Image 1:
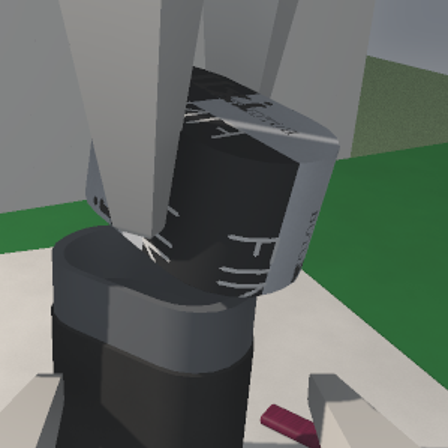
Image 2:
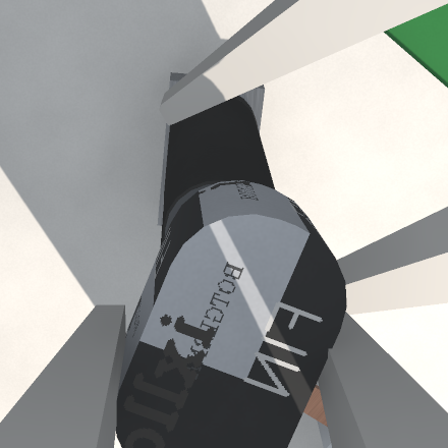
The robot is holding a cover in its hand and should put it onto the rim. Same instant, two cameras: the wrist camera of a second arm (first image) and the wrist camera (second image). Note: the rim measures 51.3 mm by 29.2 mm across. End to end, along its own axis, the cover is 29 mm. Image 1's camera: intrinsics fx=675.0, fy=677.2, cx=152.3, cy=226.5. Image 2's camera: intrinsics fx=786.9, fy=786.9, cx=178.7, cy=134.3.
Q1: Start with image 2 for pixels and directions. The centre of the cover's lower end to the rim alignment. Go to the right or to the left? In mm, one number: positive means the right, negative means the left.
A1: +0.3
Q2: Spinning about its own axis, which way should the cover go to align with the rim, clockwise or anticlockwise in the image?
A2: It should go anticlockwise.
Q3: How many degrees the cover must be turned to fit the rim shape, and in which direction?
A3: 17° counterclockwise
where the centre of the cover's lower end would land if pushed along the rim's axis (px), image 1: (185, 271)
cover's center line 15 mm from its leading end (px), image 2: (224, 330)
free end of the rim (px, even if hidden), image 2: (221, 309)
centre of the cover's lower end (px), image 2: (219, 302)
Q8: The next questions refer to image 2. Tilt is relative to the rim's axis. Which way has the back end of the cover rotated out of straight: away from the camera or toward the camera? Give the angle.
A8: Toward the camera, 9°
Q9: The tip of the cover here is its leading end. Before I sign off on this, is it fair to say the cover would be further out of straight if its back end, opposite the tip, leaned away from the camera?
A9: No
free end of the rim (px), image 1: (151, 263)
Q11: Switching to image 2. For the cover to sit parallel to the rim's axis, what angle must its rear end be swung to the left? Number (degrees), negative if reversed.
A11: +2
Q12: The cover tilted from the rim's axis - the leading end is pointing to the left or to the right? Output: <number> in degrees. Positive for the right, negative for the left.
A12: -2
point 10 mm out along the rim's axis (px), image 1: (153, 224)
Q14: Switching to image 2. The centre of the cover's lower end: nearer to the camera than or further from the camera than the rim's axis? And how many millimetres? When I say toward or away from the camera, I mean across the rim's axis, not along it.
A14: 8.4 mm nearer
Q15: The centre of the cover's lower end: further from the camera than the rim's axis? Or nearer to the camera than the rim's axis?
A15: nearer
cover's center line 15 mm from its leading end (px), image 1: (200, 165)
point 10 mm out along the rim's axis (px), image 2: (223, 332)
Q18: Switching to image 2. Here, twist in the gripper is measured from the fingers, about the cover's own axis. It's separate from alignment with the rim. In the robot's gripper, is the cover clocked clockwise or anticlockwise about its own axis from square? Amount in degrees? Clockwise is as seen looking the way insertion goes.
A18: 22 deg clockwise
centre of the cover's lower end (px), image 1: (187, 225)
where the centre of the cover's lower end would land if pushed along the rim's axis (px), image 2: (217, 277)
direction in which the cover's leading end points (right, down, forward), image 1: [-0.16, 0.86, 0.49]
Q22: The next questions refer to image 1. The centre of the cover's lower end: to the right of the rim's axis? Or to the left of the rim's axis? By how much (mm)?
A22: 7.9 mm right
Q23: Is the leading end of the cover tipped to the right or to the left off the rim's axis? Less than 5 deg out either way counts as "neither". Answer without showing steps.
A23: left
